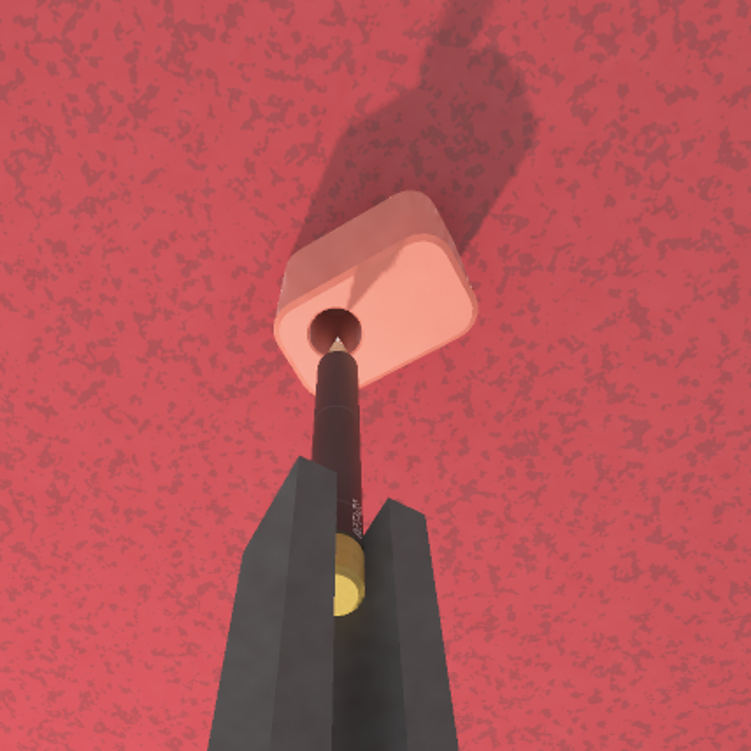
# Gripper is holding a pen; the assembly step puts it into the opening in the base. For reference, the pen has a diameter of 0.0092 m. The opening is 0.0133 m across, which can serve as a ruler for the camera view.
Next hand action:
It's lined up and straight, so push it straight in.
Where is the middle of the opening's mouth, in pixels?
(335, 333)
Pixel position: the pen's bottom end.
(338, 339)
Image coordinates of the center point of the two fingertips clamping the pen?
(332, 529)
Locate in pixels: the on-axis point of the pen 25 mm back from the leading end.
(337, 380)
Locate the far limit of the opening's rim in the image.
(334, 358)
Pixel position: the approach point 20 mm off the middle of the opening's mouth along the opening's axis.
(334, 363)
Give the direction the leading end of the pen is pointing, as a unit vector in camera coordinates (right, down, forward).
[0.09, -0.46, 0.88]
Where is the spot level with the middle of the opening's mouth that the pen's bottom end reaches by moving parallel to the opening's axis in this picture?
(338, 329)
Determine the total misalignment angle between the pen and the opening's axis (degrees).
0.3
